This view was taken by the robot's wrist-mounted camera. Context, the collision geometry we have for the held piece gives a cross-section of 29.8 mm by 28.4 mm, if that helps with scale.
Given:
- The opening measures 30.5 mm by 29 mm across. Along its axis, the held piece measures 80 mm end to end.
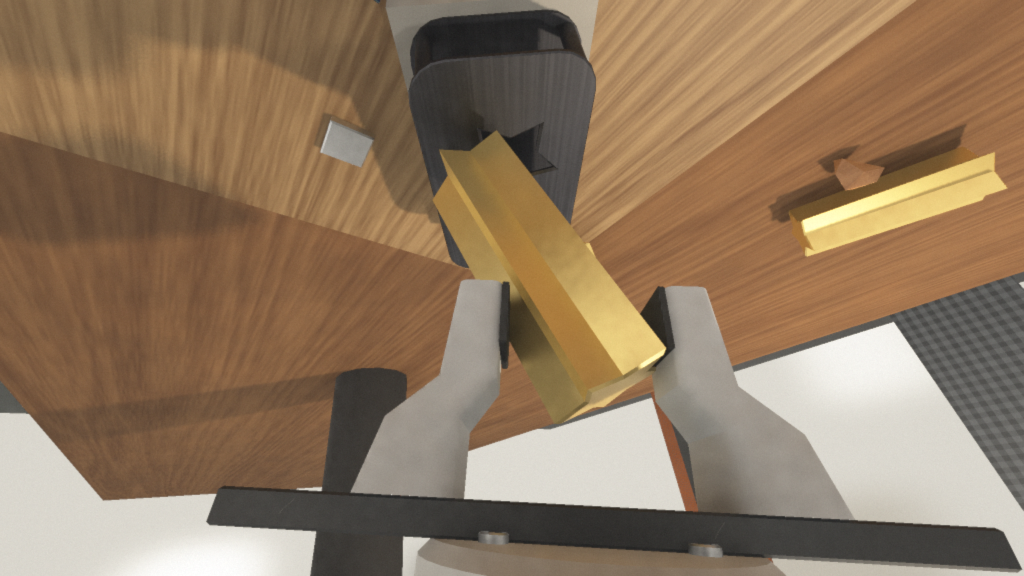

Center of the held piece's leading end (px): [472, 172]
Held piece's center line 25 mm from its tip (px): [506, 224]
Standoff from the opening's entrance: 0.7 cm
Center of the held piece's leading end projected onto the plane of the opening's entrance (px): [470, 156]
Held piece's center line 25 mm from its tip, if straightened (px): [477, 232]

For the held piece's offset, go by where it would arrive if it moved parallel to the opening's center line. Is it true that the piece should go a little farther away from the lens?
Yes

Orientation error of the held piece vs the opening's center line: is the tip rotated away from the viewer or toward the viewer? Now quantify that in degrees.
1° away

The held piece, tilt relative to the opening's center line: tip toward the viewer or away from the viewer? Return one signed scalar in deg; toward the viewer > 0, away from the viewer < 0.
-1

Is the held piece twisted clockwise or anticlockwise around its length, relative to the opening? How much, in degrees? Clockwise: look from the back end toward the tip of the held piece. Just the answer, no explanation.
0°
